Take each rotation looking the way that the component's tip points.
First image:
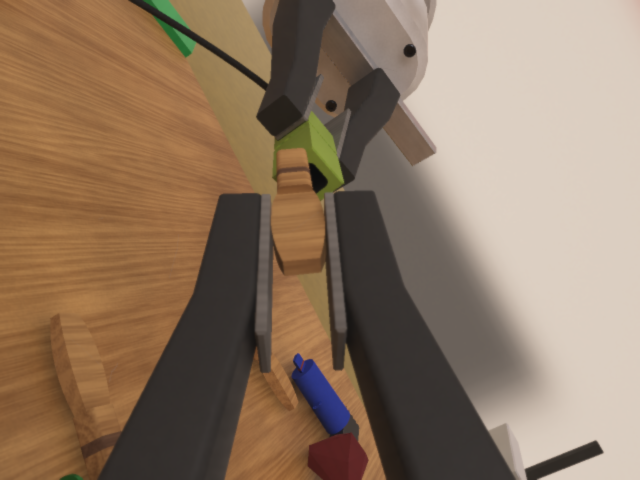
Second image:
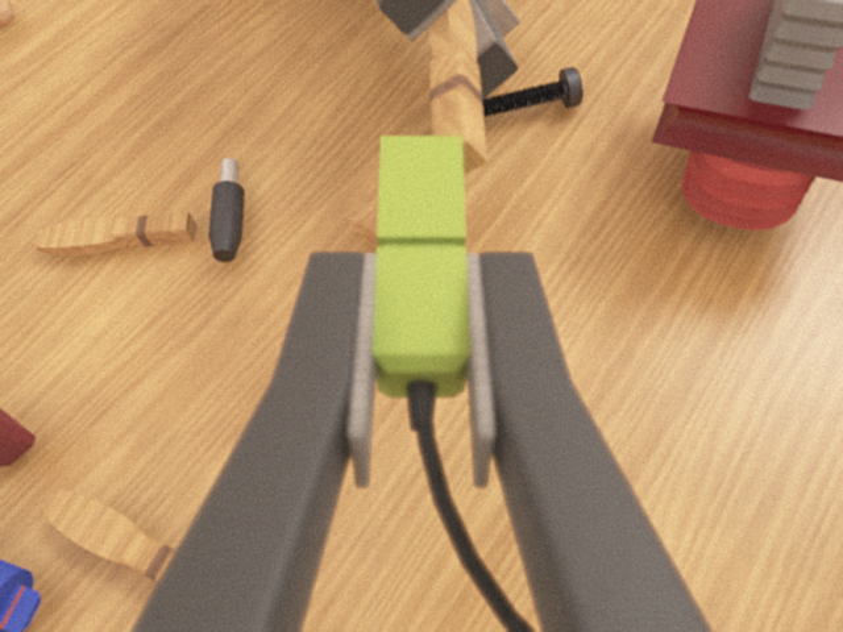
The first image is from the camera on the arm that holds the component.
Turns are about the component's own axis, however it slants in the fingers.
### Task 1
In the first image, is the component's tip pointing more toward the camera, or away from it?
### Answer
away
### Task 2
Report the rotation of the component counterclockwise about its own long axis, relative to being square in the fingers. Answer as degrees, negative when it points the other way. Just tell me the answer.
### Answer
+4
